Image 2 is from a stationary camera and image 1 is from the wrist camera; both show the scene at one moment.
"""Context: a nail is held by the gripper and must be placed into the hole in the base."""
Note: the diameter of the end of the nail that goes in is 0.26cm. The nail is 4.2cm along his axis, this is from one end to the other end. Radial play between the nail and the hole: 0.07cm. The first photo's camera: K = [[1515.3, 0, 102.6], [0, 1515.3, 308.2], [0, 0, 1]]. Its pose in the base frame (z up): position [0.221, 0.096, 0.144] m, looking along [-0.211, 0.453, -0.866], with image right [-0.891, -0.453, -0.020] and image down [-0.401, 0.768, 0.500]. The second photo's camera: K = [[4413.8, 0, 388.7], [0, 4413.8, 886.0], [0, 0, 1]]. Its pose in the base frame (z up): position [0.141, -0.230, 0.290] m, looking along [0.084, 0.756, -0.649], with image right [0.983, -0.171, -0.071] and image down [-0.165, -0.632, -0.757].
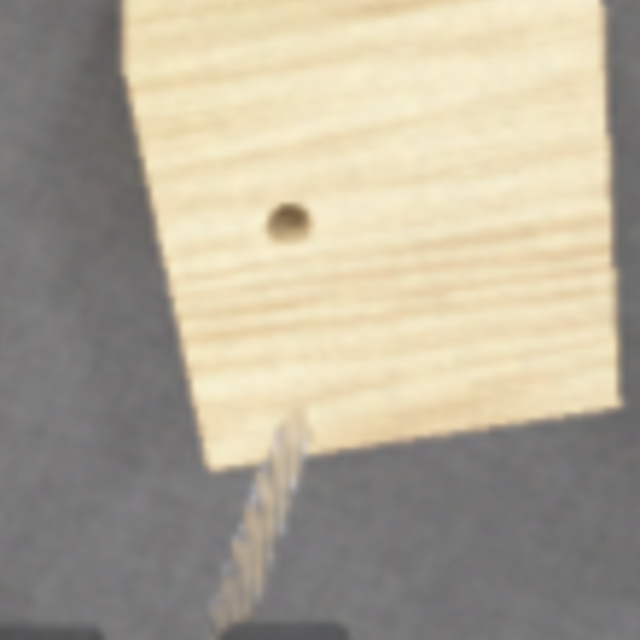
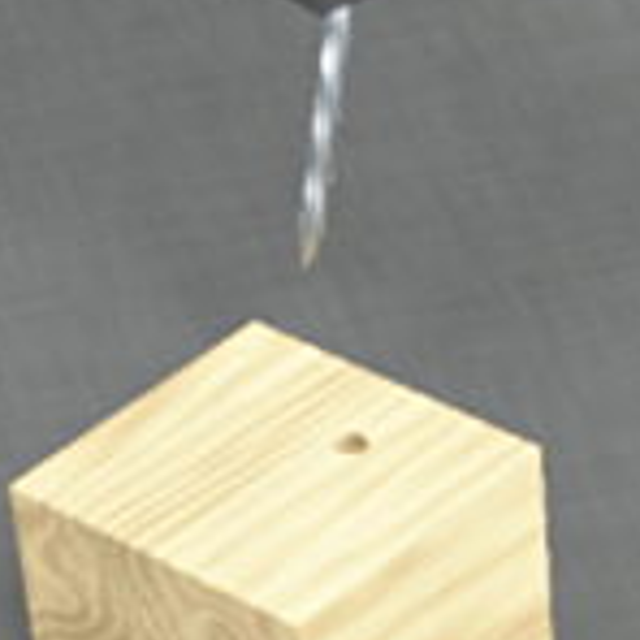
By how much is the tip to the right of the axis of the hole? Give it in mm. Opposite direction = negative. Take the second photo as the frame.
-3
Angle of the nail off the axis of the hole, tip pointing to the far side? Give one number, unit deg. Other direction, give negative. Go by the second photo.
-10
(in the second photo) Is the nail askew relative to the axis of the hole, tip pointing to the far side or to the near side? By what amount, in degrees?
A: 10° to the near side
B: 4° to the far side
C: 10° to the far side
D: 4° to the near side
A
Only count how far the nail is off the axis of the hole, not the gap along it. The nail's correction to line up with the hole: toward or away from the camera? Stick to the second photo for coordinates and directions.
Toward
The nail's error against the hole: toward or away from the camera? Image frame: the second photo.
Away
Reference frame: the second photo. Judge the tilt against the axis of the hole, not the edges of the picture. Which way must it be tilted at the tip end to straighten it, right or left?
right
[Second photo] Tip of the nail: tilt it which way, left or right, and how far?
13° to the right
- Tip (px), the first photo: (303, 403)
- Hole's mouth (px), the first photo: (289, 224)
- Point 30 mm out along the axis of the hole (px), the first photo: (328, 429)
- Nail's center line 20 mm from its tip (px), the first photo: (244, 576)
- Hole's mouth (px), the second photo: (350, 443)
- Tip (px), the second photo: (307, 265)
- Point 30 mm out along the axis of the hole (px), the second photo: (327, 192)
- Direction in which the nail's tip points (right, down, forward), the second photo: [-0.14, 0.86, 0.49]
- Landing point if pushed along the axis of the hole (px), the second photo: (322, 420)
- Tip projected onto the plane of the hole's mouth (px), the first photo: (282, 280)
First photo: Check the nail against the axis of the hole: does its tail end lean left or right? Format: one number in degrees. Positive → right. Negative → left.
-16
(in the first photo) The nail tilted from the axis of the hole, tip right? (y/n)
Yes
